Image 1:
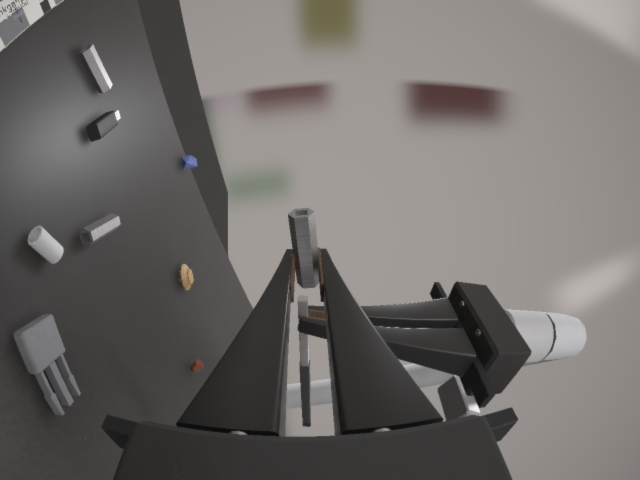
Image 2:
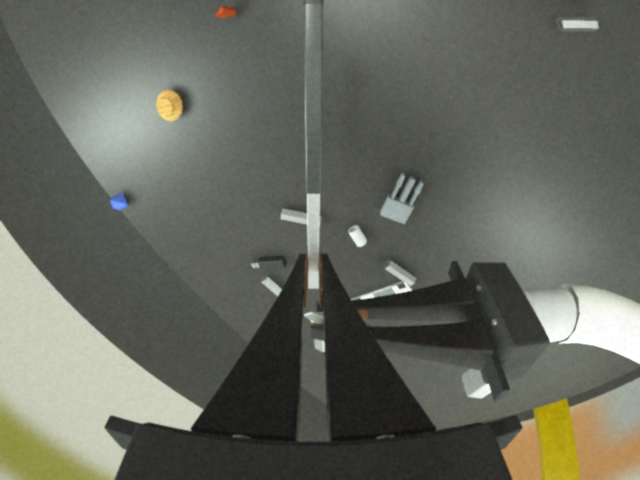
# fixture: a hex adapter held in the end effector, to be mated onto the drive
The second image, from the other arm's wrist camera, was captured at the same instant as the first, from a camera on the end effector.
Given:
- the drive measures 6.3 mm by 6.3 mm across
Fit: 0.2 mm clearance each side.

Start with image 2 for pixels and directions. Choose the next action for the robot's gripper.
Tilt the hex adapter's tail end 3.1° to the left and 4.6° toward the viewer, pivoting on its leading end. Turn it 4.0° clockwise, as seen from its tail end. Shift the hex adapter 5.1 mm to the left and 4.3 mm away from the viewer. Then push it straight on.
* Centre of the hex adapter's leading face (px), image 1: (309, 282)
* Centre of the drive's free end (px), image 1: (302, 298)
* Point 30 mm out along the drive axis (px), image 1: (301, 258)
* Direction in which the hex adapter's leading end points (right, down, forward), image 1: [0.08, 0.88, 0.46]
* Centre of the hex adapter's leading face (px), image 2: (321, 307)
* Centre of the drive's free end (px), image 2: (313, 284)
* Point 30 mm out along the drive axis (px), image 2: (313, 316)
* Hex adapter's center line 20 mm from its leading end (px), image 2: (322, 325)
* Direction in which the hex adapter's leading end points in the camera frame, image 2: [-0.06, -0.79, -0.61]
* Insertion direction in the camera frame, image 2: [0.00, -0.84, -0.54]
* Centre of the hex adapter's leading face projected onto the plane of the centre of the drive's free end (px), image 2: (321, 289)
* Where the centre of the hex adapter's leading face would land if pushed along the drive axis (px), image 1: (309, 303)
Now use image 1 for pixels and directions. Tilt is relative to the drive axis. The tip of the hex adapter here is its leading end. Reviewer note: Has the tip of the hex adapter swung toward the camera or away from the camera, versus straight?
The tip has swung 2.9° away from the camera.
